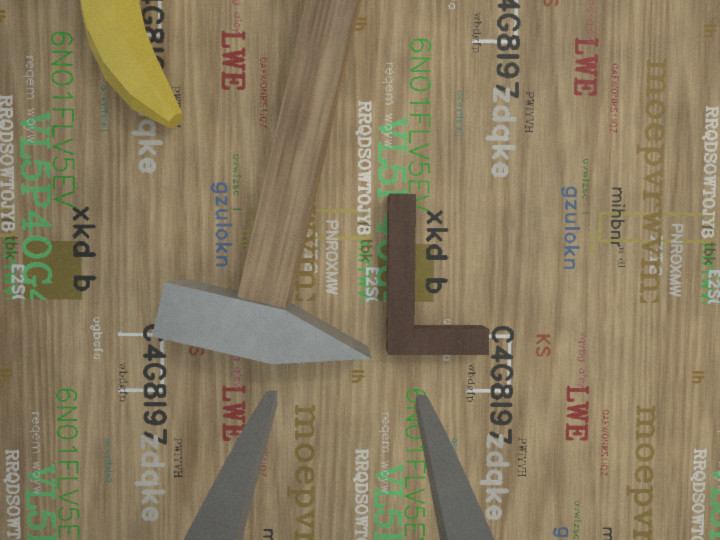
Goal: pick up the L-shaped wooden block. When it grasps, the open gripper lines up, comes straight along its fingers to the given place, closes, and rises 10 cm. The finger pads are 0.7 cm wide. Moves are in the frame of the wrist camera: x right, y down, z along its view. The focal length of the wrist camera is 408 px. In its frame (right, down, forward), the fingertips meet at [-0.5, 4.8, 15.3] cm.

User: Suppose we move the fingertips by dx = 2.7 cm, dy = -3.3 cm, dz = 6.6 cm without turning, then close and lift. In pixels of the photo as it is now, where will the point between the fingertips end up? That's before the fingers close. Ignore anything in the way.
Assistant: [400, 298]

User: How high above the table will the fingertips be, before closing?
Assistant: 0.8 cm

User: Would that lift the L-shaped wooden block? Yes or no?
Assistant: Yes

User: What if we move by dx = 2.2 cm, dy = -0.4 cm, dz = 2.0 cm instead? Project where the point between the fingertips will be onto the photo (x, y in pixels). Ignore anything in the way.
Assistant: [400, 373]

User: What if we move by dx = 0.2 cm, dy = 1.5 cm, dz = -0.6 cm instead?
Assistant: [352, 446]

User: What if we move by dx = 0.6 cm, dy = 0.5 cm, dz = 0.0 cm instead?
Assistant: [363, 412]

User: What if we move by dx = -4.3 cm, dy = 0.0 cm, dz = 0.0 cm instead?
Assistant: [233, 398]

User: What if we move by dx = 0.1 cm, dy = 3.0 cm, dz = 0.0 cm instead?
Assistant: [349, 477]

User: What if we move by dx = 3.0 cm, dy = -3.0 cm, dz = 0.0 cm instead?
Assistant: [426, 319]
